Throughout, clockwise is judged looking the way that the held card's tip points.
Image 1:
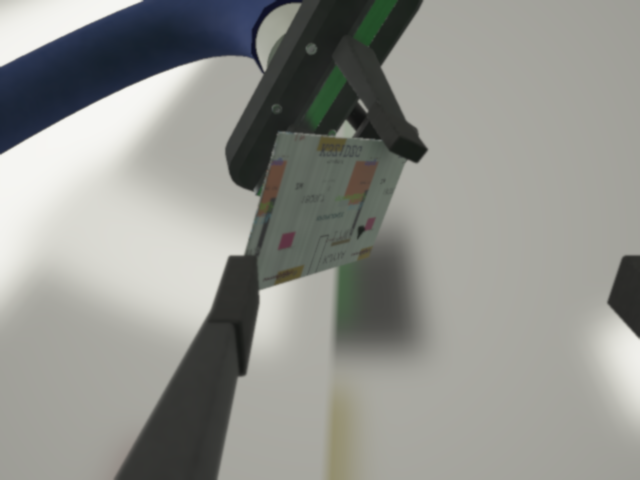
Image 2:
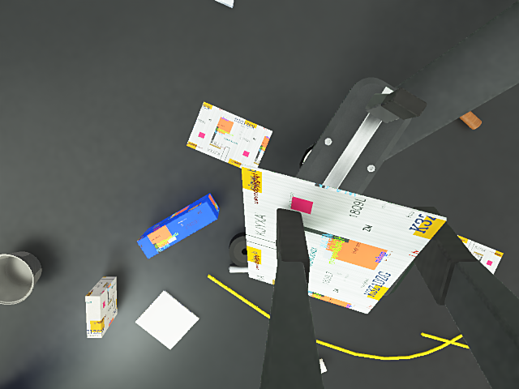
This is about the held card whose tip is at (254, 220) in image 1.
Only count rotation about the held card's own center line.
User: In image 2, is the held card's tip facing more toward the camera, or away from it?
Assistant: away

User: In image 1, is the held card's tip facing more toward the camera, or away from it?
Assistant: toward

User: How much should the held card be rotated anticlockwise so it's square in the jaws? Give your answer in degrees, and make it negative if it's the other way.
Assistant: 18
